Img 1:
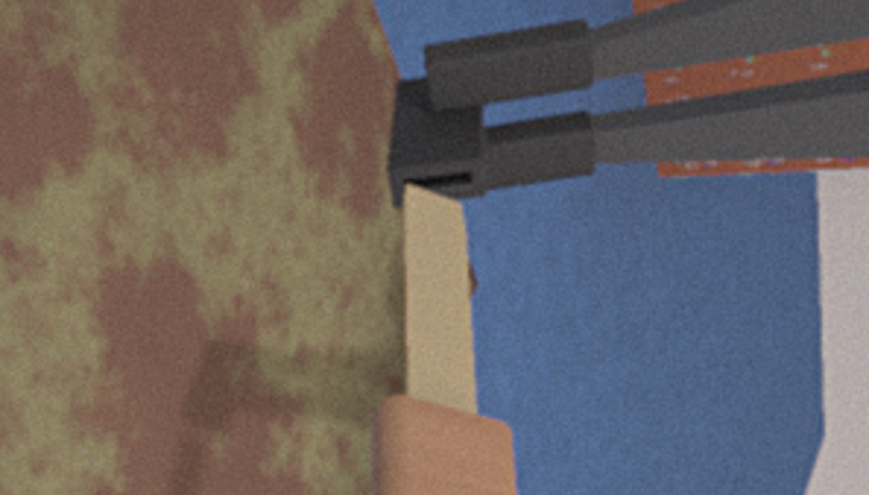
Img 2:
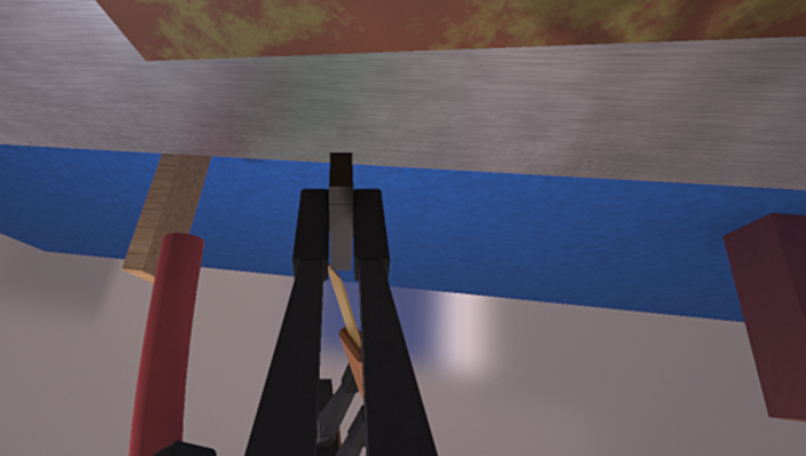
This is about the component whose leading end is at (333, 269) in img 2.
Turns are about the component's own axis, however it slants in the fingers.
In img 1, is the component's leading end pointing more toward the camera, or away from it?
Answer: away

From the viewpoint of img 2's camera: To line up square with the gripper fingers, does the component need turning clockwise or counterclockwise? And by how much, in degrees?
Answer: clockwise, 24°

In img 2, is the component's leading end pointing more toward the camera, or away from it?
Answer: toward

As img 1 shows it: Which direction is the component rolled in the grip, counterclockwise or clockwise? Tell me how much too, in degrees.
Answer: clockwise, 24°
